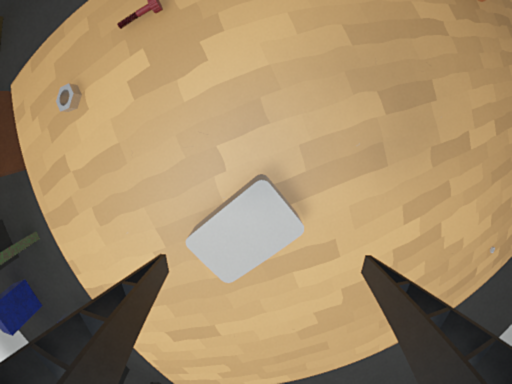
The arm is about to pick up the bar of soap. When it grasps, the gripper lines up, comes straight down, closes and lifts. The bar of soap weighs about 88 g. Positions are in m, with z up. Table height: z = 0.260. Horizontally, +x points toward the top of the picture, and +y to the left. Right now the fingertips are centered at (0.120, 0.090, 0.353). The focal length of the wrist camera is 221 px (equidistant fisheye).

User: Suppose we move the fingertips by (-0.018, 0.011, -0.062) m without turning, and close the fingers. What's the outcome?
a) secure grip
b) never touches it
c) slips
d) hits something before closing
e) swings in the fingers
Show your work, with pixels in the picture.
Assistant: Open fingertips: (186, 238) and (311, 240)
Their height above the table: 0.032 m
Way in: clear.
Between the pads: nothing. They close 0.007 m short of it.
Answer: b
